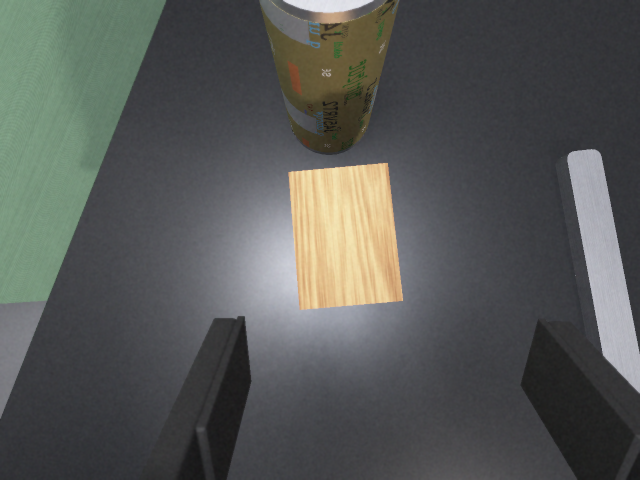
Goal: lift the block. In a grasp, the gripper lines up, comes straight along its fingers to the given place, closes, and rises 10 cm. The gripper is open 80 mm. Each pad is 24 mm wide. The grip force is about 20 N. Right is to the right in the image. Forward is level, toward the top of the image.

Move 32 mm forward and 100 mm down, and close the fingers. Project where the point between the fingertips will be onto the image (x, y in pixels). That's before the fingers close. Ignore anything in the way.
[359, 260]

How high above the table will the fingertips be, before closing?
31 mm

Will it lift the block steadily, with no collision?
Yes.

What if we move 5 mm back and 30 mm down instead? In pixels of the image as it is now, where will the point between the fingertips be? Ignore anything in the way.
[376, 349]

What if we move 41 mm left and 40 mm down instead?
[267, 332]

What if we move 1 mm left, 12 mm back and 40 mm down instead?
[368, 363]

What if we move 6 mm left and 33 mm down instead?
[356, 335]

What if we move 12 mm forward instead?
[384, 307]

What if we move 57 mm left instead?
[191, 349]

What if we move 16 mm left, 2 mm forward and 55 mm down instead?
[331, 323]

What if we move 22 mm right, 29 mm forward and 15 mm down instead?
[443, 254]
